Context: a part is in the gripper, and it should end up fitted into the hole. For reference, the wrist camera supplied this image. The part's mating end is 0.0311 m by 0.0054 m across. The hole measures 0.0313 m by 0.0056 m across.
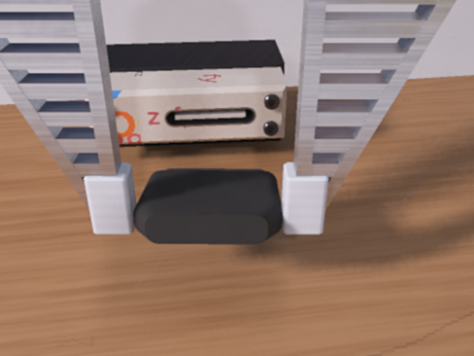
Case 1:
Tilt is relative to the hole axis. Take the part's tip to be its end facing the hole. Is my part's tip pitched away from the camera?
Yes.

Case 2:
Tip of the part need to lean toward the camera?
Yes

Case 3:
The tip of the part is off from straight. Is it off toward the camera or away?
away

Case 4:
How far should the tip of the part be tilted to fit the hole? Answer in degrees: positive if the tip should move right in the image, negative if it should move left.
-4°

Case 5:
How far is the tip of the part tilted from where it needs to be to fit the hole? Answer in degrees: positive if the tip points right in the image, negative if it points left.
+4°
